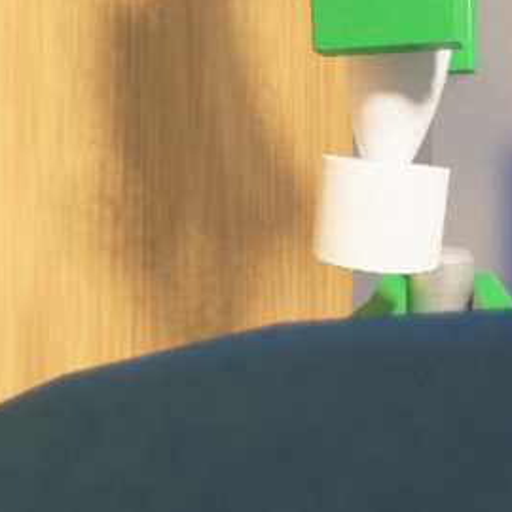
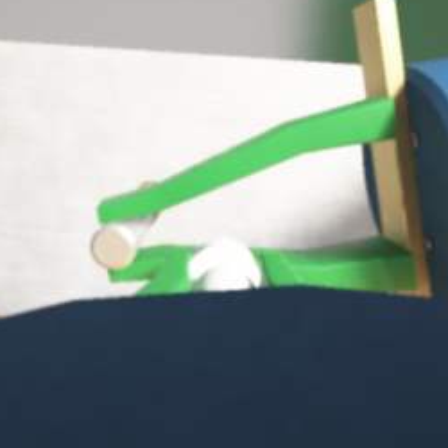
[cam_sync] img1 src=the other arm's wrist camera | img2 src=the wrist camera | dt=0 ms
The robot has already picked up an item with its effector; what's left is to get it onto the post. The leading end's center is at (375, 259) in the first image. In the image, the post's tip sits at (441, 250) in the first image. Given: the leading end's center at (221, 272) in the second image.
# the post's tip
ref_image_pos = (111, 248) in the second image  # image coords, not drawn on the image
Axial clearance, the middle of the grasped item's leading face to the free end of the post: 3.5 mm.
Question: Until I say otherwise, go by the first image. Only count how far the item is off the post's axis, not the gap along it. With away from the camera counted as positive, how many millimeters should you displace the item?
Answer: 31.6 mm
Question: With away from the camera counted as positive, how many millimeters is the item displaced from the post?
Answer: -31.6 mm
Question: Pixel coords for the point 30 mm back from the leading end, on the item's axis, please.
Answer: (395, 69)
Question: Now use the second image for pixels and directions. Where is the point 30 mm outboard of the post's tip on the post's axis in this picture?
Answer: (89, 278)
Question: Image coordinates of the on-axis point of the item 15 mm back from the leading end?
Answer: (222, 283)
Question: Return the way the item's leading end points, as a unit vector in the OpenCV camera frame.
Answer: [0.06, 0.00, 1.00]
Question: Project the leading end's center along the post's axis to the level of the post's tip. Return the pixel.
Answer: (221, 268)
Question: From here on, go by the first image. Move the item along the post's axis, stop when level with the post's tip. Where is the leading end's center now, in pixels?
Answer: (375, 280)
